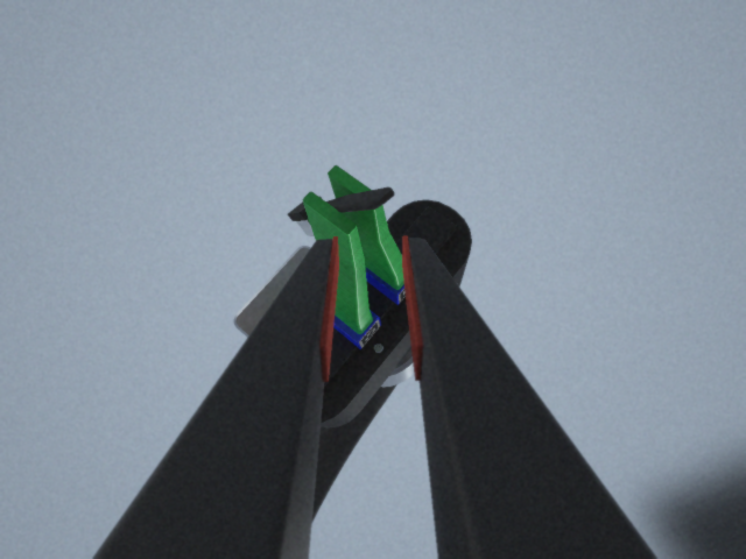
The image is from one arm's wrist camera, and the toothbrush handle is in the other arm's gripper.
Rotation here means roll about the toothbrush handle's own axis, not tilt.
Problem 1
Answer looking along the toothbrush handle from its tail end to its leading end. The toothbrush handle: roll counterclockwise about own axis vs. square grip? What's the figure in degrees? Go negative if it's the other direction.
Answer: +7.7
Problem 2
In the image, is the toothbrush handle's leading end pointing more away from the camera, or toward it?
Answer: toward
